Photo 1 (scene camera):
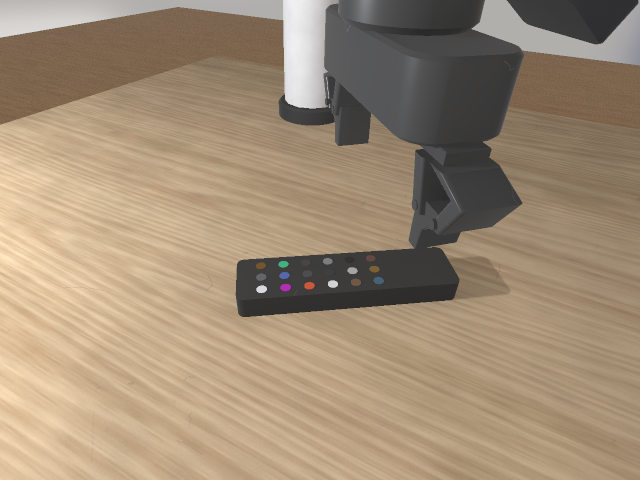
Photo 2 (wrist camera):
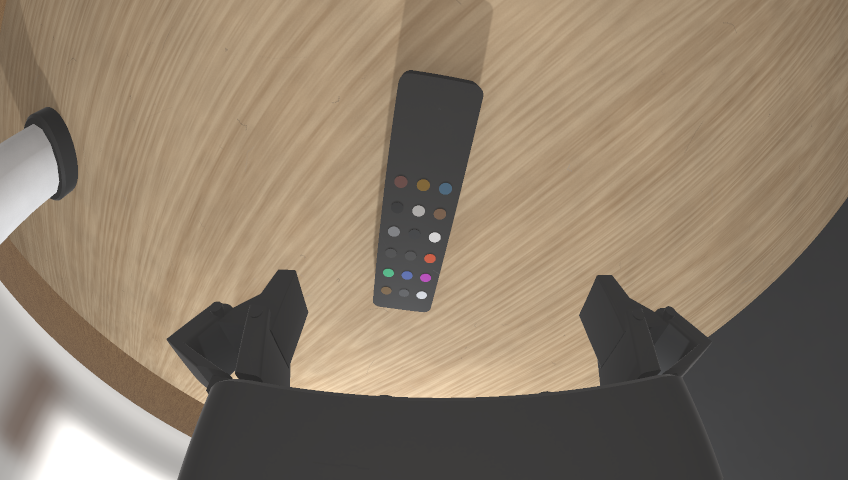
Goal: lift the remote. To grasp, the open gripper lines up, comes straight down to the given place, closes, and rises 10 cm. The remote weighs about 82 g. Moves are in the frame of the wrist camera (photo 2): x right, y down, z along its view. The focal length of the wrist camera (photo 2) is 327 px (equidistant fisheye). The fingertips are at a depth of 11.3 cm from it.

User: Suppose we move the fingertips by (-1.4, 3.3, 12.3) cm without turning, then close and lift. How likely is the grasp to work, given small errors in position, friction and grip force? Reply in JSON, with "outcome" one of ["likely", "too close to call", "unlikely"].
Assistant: {"outcome": "unlikely"}

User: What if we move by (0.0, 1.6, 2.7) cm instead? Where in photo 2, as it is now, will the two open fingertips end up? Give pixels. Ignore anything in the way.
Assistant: (325, 318) and (558, 321)
